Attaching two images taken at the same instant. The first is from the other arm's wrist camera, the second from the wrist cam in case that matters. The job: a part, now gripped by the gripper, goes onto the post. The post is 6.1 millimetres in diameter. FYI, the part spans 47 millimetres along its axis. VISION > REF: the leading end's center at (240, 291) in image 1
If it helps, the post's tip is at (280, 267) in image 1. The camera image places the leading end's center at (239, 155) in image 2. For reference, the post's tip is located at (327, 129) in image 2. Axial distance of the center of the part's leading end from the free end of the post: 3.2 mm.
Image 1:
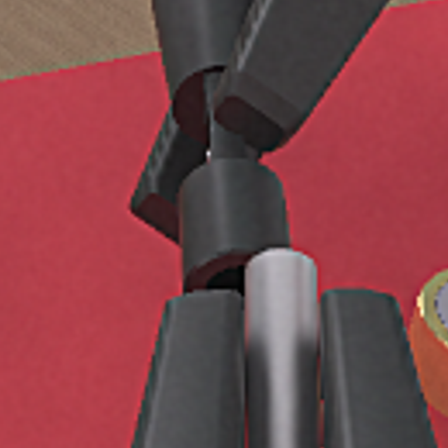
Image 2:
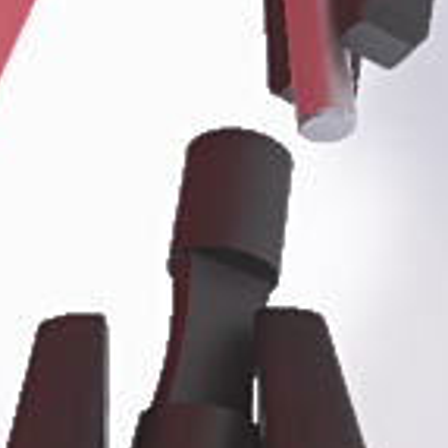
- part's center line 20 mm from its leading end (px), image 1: (226, 152)
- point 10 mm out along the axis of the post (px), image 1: (279, 178)
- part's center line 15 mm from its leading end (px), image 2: (219, 296)
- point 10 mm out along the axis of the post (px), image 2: (336, 219)
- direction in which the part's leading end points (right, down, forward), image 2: [0.16, -0.82, 0.55]
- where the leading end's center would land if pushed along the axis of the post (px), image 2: (238, 127)
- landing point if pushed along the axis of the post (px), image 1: (239, 320)

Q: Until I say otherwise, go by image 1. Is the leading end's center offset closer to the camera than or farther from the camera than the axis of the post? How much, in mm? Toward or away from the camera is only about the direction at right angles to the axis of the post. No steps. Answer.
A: 8.0 mm farther

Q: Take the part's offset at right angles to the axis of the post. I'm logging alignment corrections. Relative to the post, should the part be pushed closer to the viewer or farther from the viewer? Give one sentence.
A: It should be pushed closer to the viewer.

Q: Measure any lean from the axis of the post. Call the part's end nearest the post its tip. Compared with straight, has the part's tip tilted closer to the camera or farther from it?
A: Closer to the camera.

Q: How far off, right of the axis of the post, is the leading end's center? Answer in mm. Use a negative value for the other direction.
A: -3.6

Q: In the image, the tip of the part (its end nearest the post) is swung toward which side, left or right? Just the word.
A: right
